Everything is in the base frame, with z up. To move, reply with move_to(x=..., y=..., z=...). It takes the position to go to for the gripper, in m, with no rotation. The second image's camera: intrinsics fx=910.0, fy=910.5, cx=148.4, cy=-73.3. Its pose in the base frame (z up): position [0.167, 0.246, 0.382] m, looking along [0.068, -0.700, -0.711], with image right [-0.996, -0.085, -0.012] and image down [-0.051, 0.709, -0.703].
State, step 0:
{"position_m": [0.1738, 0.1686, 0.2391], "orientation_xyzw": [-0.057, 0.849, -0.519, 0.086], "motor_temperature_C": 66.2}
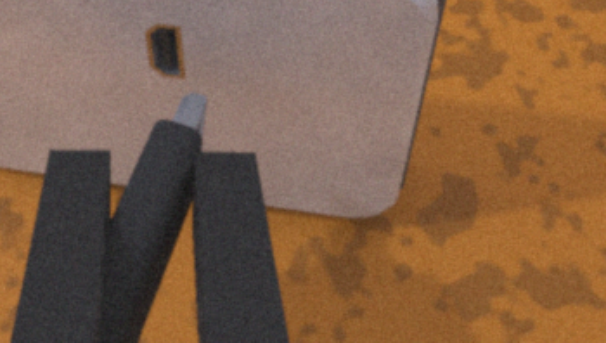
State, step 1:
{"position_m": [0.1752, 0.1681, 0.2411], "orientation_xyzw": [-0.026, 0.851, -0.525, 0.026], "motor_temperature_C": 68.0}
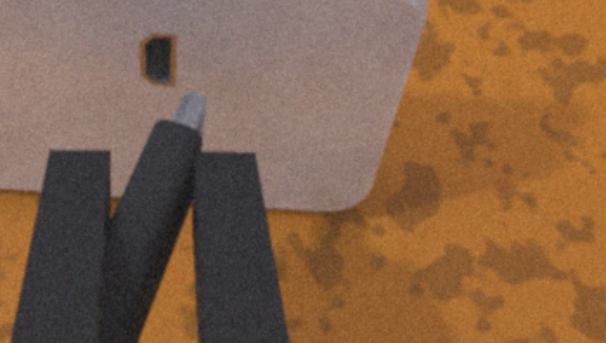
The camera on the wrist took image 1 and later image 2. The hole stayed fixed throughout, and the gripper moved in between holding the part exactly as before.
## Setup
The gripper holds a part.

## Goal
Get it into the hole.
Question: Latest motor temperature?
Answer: 68.0 C
